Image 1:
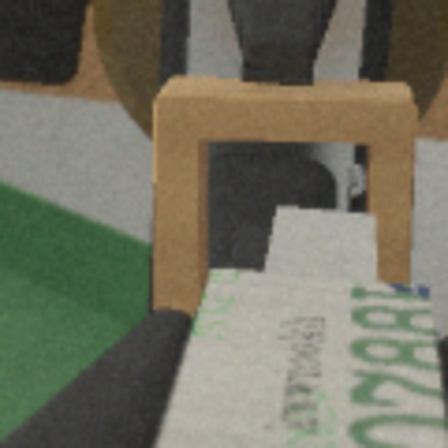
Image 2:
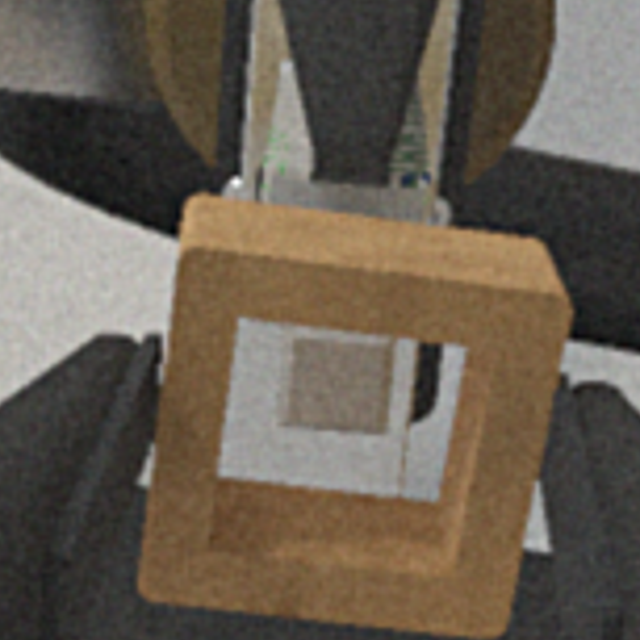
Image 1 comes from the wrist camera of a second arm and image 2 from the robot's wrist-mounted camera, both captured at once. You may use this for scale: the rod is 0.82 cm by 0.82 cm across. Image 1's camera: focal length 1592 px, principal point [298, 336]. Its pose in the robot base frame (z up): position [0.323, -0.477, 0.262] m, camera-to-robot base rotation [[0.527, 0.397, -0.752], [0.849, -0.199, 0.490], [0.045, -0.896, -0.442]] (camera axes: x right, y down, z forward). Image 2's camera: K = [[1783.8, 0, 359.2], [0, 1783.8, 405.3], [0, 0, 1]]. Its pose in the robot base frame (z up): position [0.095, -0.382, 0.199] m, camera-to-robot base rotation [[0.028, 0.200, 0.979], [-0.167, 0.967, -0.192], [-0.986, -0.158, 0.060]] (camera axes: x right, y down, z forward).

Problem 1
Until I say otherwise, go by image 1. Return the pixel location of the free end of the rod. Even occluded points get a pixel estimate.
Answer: [322, 254]

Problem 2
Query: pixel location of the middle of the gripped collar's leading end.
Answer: [283, 225]

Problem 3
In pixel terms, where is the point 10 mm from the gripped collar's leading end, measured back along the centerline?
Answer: [286, 202]

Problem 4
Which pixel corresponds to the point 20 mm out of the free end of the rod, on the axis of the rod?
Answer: [327, 195]

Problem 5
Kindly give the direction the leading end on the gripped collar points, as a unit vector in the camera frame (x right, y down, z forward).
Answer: [-0.02, 0.29, -0.96]

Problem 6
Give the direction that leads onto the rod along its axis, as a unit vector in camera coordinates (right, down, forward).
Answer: [-0.04, 0.33, -0.94]

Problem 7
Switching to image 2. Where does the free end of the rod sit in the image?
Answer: [335, 384]

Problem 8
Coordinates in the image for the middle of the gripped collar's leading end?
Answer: [342, 384]

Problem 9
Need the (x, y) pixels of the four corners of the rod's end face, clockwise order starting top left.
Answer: [293, 338], [384, 346], [376, 429], [286, 421]

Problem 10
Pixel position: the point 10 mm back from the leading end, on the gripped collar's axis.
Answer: [348, 446]

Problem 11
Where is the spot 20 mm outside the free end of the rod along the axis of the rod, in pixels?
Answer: [330, 510]

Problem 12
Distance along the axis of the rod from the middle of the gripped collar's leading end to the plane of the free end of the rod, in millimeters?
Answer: 9.0 mm

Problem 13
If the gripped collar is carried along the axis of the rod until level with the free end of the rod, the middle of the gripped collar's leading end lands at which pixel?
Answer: [344, 335]

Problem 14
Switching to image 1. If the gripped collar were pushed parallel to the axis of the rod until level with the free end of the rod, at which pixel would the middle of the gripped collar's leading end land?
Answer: [278, 254]

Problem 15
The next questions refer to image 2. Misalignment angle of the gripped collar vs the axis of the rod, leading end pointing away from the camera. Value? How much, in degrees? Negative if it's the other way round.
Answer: +1

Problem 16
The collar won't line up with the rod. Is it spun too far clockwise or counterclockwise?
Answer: It's spun 3° too far clockwise.

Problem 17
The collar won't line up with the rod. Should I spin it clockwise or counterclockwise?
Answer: Spin it 3° counterclockwise.

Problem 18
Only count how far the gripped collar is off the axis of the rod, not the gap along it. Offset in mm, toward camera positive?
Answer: 3.7 mm

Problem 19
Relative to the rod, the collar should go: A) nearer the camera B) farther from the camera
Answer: B

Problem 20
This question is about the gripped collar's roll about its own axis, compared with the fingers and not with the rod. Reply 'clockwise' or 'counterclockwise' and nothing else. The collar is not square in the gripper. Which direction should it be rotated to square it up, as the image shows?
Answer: counterclockwise

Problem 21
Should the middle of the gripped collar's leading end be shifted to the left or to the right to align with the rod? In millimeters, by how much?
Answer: left, 0.5 mm

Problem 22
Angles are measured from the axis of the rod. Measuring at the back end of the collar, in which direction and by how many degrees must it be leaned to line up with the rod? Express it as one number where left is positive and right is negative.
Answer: +3°

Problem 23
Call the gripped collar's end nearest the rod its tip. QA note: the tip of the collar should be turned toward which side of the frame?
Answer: Right

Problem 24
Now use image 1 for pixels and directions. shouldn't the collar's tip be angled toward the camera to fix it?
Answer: no

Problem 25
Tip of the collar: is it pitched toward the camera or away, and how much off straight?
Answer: Toward, 3°
